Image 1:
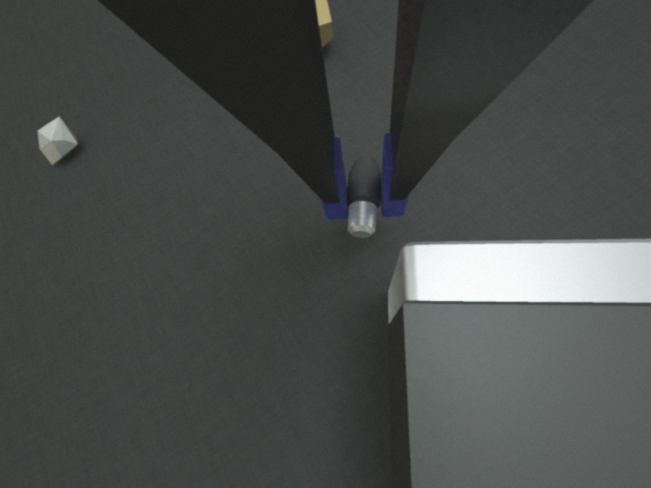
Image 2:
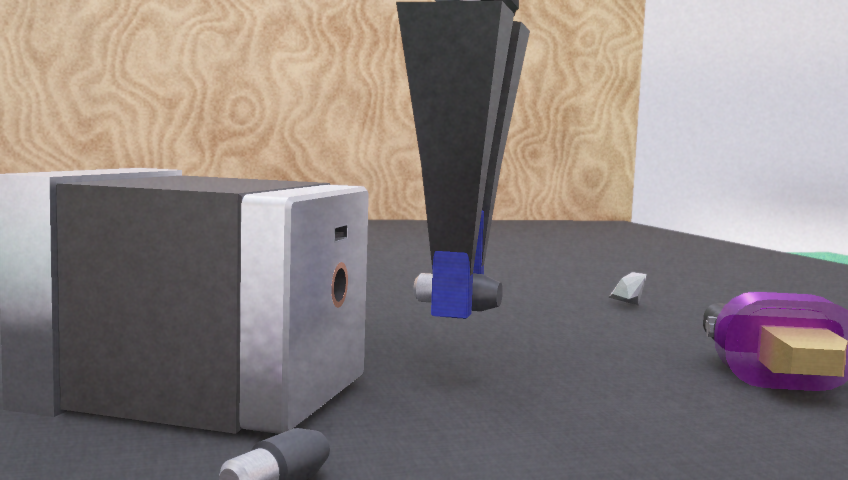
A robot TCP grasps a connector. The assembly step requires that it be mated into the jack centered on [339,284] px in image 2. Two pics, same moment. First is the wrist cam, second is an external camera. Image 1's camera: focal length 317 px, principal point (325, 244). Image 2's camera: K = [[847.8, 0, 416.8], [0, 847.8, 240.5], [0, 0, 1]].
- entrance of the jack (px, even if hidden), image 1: (480, 270)
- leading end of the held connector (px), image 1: (361, 234)
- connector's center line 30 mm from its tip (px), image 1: (365, 170)
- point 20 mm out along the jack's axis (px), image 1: (473, 219)
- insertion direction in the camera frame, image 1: [-0.03, 0.95, -0.32]
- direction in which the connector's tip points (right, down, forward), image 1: [-0.10, 0.95, -0.31]
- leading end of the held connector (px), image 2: (416, 286)
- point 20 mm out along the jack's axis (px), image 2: (392, 289)
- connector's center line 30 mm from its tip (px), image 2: (488, 293)
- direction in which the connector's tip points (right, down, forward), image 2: [-0.94, -0.07, 0.33]
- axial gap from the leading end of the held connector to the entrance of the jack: 1.7 cm
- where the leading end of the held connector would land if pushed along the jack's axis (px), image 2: (376, 283)
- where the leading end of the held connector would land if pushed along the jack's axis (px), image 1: (361, 274)
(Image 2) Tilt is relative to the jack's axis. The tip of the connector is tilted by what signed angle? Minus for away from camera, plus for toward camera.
-3.9°
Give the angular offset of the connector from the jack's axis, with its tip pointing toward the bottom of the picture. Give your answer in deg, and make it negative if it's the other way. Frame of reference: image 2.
-0.5
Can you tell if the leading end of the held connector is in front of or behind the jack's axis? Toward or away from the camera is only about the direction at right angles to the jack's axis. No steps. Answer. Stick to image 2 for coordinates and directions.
behind
